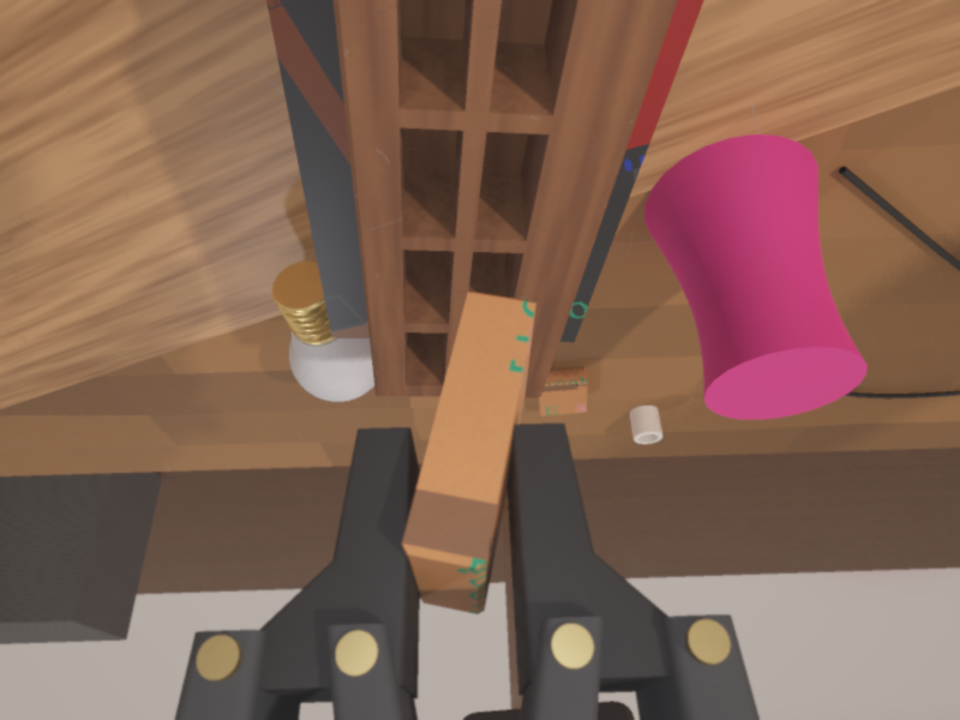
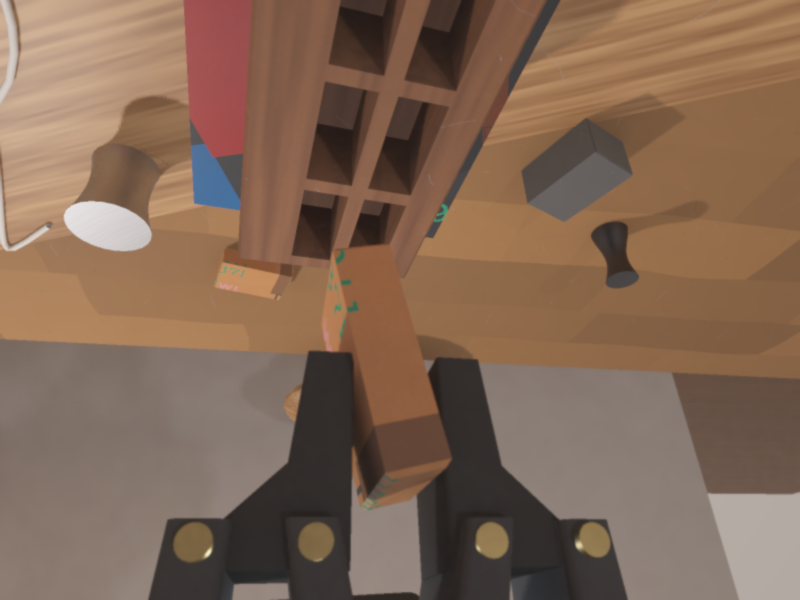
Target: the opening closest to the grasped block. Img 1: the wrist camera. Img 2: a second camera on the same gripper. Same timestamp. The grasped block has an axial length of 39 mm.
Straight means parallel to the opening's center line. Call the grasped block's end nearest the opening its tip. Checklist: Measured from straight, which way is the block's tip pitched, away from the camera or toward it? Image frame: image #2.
The tip is pitched 2° toward the camera.

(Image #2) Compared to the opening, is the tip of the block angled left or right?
Left.

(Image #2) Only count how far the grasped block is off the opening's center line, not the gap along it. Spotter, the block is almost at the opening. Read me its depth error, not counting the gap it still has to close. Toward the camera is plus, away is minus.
-2.7 mm

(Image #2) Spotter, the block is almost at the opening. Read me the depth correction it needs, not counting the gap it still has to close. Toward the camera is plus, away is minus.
+2.7 mm

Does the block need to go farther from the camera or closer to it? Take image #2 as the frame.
Closer to the camera, by 2.7 mm.

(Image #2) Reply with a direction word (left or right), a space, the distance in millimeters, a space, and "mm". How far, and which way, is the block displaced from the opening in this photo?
right 3.0 mm

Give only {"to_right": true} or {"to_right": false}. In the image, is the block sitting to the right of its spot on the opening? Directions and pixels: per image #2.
{"to_right": true}

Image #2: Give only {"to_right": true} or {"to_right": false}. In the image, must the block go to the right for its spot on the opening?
{"to_right": false}

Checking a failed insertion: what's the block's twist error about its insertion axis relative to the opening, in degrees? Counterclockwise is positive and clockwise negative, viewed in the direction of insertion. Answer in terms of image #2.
5°

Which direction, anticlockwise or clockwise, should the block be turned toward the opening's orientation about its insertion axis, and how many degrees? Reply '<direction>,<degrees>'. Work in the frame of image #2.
clockwise,5

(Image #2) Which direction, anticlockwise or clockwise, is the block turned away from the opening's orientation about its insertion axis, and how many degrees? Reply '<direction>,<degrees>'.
anticlockwise,5
